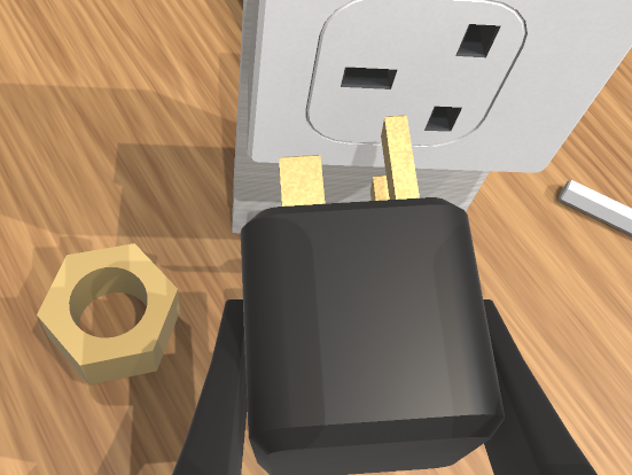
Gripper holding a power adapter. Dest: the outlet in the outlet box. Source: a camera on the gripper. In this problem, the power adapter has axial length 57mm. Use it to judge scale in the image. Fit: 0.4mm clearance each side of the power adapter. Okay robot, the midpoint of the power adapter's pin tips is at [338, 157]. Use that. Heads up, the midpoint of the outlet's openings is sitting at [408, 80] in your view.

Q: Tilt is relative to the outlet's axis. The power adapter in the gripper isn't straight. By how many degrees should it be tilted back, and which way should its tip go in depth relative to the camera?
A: 4°, tip away from the camera
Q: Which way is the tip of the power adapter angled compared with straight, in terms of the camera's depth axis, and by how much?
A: Toward the camera, 4°
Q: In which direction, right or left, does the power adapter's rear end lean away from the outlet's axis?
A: right
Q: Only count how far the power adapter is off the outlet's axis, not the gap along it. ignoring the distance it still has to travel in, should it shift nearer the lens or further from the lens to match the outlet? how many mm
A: nearer the lens, 11.7 mm
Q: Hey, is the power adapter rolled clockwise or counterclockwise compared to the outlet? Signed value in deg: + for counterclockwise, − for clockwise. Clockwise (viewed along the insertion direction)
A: 6
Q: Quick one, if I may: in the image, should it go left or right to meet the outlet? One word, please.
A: right
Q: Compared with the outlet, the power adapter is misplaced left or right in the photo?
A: Left
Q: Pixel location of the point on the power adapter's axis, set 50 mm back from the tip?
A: [365, 418]
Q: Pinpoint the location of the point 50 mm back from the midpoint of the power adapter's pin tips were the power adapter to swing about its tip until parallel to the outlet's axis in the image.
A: [353, 413]
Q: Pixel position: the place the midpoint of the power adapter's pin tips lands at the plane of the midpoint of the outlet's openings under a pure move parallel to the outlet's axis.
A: [336, 126]
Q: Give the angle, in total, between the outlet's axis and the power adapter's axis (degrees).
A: 5 degrees
